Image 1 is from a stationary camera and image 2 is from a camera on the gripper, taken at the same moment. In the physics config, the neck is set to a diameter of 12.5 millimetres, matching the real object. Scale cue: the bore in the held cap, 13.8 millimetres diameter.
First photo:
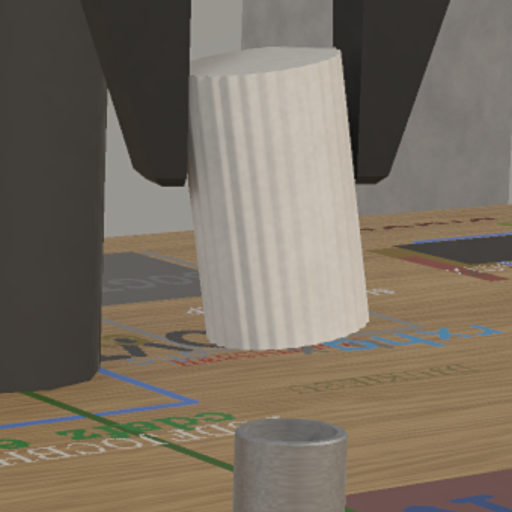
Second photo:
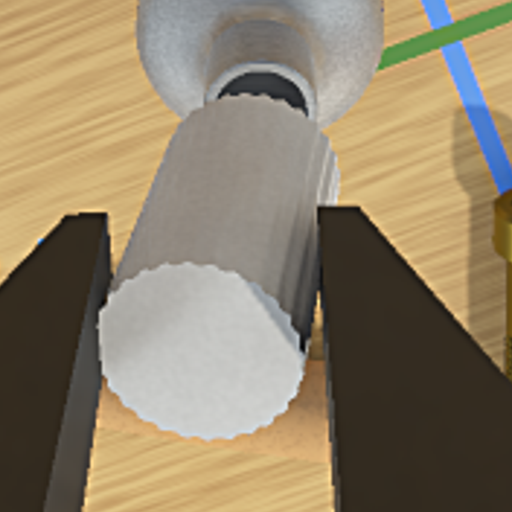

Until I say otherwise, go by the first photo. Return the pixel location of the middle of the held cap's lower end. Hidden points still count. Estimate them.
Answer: [288, 327]

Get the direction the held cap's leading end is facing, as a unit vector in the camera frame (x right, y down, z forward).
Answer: [0.11, 0.97, 0.23]

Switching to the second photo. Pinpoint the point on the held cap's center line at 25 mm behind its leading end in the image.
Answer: [207, 320]

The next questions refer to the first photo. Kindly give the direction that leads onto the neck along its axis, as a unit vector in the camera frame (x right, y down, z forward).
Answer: [-0.03, 0.99, 0.17]

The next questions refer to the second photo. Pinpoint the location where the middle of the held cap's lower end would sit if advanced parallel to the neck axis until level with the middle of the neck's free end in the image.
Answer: [252, 118]

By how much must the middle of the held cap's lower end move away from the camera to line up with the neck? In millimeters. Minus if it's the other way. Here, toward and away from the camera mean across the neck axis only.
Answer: -1

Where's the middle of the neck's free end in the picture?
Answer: [260, 113]

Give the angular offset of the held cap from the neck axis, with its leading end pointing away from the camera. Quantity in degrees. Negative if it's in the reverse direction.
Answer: -1

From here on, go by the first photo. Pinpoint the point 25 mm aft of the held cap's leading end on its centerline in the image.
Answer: [262, 102]

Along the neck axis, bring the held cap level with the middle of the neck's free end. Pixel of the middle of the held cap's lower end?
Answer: [284, 432]

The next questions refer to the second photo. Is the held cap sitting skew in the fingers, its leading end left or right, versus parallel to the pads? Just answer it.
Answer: Right

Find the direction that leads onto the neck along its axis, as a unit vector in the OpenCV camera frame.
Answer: [0.00, -0.35, 0.94]

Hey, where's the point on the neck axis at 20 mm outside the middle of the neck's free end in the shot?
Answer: [261, 209]

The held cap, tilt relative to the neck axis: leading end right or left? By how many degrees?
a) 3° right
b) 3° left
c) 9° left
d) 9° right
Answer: d

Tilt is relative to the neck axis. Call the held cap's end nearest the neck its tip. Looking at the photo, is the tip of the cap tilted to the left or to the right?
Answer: To the right.

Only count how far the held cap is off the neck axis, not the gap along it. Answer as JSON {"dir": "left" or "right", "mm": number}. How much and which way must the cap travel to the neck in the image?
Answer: {"dir": "right", "mm": 1}

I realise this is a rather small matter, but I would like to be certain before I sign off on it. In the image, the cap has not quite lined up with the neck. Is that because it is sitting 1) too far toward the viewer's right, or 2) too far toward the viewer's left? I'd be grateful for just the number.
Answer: 2

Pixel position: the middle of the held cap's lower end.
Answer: [252, 171]

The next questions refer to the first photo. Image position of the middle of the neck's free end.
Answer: [291, 430]

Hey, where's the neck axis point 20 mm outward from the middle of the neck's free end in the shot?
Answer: [297, 251]

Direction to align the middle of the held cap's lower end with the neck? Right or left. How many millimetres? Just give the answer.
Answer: Right, 1 mm
